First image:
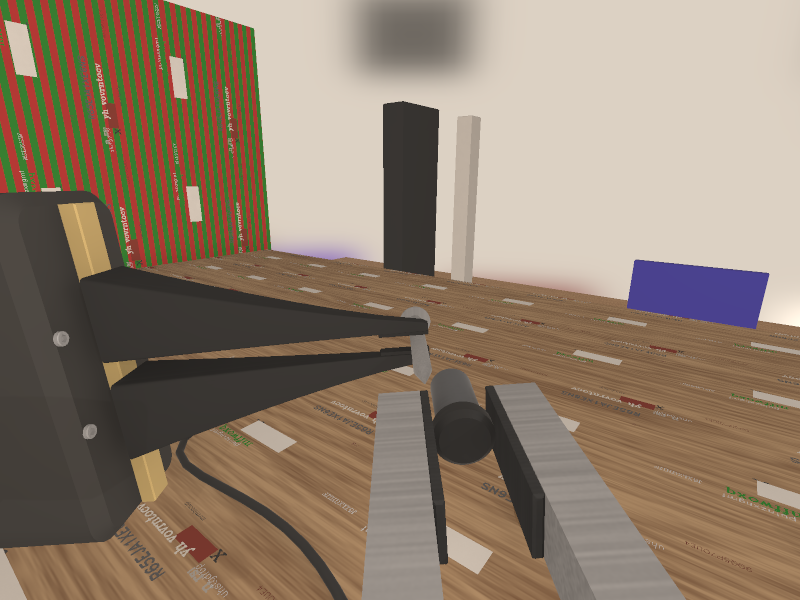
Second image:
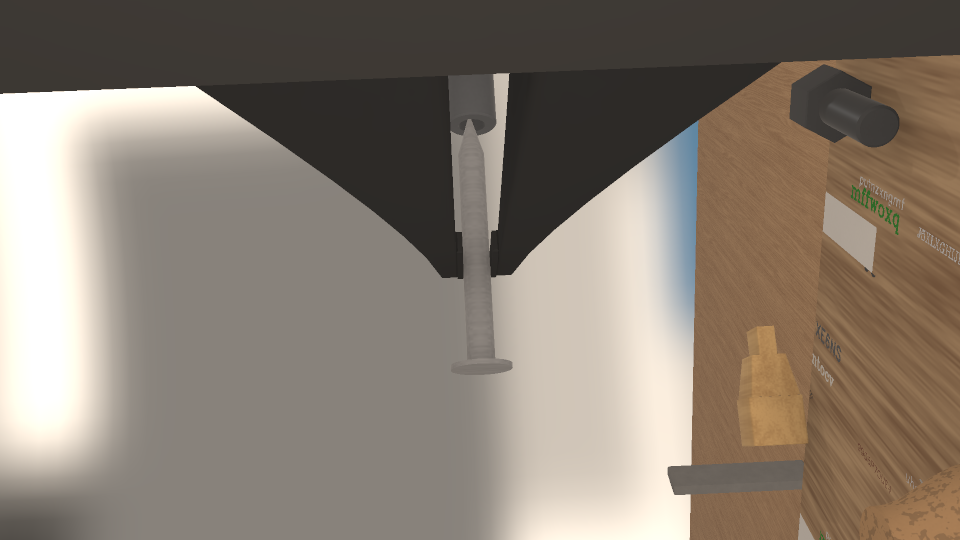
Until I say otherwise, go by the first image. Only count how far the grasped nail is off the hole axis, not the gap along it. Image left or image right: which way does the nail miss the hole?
Image left
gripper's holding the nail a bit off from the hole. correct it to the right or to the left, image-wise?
to the right
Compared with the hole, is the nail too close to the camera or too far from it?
Too close
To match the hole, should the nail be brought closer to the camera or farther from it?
Farther
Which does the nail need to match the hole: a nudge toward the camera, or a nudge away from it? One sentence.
It needs a nudge away from the camera.
